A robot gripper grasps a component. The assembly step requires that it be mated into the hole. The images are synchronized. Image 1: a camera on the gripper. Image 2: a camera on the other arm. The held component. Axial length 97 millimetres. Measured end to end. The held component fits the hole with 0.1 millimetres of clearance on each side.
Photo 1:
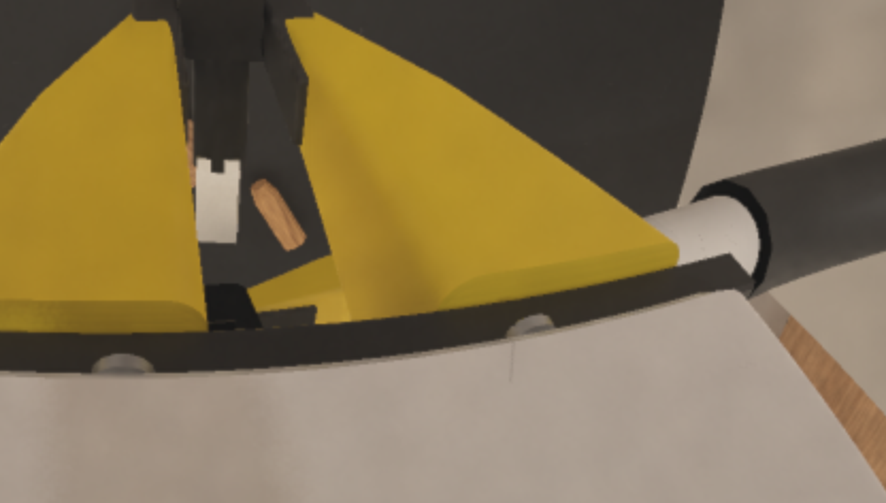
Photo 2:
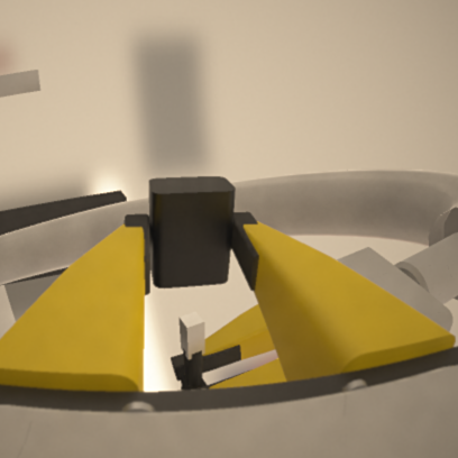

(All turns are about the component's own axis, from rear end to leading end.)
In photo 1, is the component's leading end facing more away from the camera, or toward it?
Away

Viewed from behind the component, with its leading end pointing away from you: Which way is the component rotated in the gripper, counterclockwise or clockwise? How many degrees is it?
Clockwise, 10°
